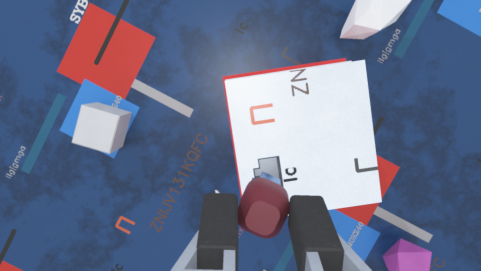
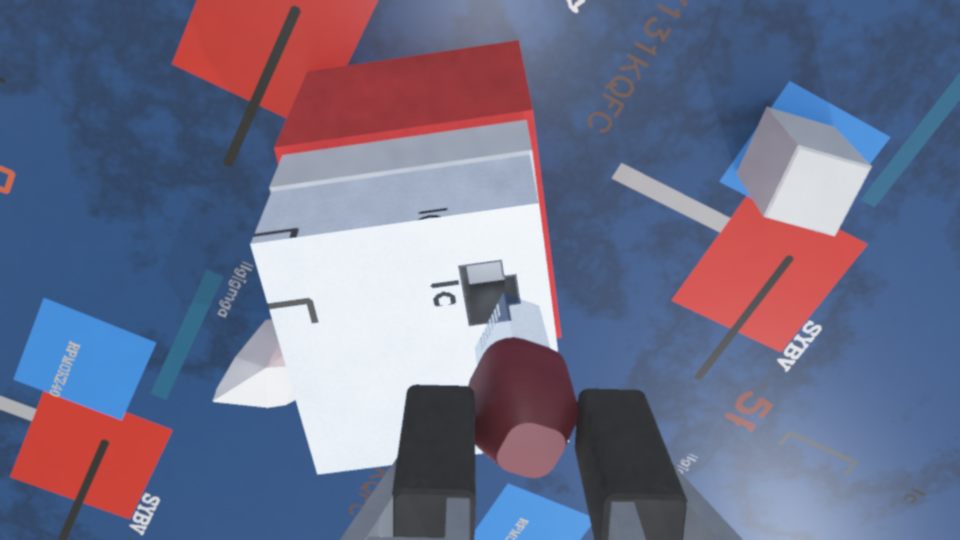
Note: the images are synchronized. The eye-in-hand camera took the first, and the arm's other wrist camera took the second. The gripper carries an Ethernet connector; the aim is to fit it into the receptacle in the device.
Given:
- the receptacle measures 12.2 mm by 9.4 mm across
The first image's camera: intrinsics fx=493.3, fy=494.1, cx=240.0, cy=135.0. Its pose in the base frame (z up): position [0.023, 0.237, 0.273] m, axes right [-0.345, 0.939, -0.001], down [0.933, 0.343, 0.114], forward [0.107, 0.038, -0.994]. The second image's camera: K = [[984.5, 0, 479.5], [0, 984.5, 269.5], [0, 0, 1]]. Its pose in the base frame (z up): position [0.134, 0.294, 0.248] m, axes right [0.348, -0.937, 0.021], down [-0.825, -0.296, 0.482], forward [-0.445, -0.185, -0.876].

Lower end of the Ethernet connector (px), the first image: (264, 190)
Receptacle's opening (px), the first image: (270, 174)
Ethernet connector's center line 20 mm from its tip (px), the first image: (263, 206)
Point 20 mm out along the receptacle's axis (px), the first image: (274, 186)
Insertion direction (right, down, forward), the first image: [0.00, -0.11, 0.99]
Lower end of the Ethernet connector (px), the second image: (506, 326)
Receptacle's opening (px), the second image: (485, 293)
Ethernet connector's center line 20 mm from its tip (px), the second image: (520, 396)
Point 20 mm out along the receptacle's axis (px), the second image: (488, 354)
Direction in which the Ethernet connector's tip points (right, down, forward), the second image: [-0.08, -0.47, 0.88]
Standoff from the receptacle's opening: 15.2 mm
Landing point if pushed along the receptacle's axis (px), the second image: (502, 281)
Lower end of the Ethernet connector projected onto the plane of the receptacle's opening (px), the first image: (262, 181)
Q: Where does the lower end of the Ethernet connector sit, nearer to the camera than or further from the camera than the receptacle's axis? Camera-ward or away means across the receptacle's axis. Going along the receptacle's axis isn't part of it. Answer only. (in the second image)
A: Nearer
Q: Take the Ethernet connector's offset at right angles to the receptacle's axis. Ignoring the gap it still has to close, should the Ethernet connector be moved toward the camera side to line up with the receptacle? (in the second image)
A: No
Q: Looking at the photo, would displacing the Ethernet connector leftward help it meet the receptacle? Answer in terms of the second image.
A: Yes
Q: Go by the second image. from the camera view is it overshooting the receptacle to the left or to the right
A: to the right
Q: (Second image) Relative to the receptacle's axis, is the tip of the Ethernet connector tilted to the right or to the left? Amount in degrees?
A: Left, 3°
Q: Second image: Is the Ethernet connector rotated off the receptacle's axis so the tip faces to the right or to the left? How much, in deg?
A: Left, 3°
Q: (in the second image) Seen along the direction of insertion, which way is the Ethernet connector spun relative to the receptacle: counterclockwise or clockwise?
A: It's spun clockwise.
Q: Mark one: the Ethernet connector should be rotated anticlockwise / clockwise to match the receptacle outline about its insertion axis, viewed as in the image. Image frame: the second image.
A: anticlockwise
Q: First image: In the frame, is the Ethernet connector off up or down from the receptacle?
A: down
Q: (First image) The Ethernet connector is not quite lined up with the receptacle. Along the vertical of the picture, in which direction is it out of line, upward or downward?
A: Downward
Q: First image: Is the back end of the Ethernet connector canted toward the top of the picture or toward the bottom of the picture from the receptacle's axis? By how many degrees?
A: 0°
